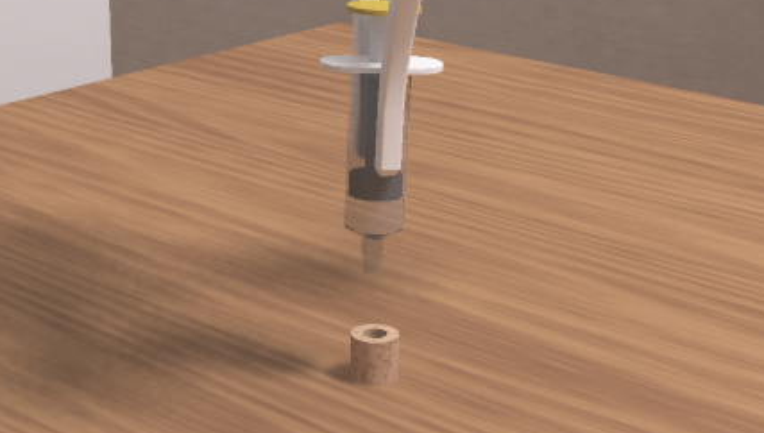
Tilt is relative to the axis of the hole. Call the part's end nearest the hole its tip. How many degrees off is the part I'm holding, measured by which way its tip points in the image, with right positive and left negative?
-2°
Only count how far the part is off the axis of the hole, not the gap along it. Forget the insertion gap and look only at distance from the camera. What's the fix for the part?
Move it away from the camera.
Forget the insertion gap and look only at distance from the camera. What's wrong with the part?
Too close to the camera.
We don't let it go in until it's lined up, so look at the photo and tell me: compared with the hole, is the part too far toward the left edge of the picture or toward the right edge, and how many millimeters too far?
Toward the left edge, 1 mm
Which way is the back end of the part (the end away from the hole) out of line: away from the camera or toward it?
Away from the camera
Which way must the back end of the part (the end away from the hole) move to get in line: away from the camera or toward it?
Toward it
